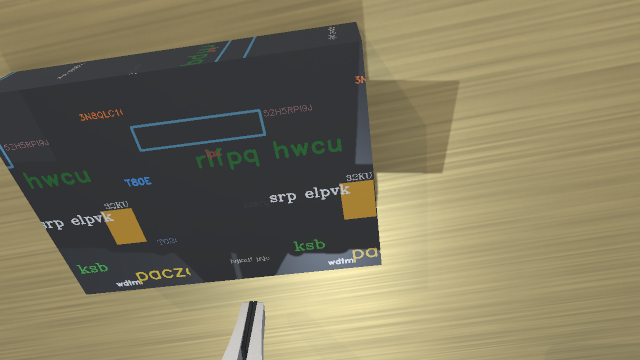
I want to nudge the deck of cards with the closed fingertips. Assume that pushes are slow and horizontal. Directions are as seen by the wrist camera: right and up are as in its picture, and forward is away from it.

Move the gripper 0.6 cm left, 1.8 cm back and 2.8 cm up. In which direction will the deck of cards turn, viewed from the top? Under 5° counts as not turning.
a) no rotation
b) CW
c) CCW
a

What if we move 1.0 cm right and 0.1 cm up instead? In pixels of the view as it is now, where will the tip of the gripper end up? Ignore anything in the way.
(284, 305)
